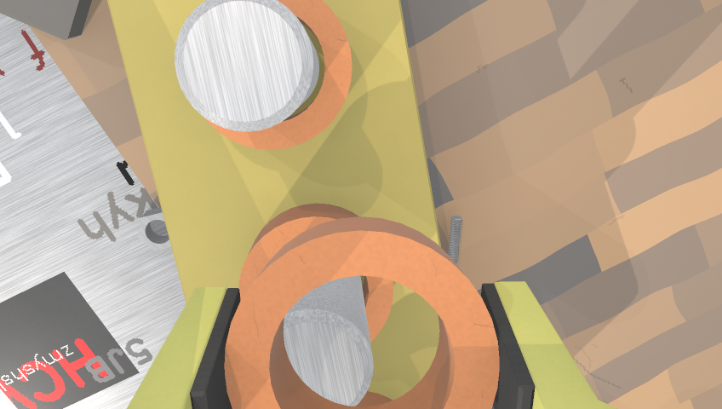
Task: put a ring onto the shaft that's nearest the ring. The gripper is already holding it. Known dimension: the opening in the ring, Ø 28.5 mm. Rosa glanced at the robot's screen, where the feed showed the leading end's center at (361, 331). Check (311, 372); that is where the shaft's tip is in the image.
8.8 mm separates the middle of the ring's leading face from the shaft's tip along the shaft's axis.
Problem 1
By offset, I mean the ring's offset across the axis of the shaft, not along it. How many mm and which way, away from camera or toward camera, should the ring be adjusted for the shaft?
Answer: 12.1 mm away from the camera.

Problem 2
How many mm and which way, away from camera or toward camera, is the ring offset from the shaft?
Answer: 12.1 mm toward the camera.

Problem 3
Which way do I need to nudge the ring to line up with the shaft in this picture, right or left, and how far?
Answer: Left, 9.7 mm

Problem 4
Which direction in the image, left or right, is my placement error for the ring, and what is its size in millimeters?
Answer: Right, 9.7 mm

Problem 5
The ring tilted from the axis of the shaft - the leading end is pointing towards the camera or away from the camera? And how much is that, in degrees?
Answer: away, 6°

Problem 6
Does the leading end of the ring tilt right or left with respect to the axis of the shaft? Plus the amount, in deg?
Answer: right, 2°

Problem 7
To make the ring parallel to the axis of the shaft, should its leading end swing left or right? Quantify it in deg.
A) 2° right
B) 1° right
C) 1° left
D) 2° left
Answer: D

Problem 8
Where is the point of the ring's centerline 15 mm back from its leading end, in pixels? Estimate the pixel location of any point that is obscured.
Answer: (362, 360)

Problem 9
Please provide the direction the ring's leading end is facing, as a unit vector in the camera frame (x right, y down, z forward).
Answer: [0.00, -0.10, 1.00]

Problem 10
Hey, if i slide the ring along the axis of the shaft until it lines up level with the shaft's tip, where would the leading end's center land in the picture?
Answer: (359, 313)
